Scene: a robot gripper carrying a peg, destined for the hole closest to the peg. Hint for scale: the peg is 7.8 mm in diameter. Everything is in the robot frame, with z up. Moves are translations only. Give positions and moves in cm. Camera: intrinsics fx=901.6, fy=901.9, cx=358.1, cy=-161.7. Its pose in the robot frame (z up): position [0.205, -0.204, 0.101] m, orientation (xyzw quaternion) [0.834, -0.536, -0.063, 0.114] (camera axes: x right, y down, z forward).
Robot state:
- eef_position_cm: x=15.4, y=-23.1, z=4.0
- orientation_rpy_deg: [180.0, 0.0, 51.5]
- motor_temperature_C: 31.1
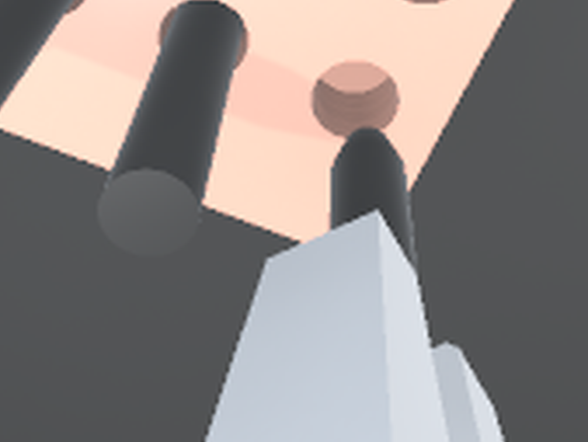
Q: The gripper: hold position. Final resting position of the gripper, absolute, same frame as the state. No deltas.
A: x=15.4, y=-23.1, z=4.0
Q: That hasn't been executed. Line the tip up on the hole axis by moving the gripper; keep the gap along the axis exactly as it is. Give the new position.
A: x=15.7, y=-22.8, z=4.0
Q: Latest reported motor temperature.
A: 31.1 C
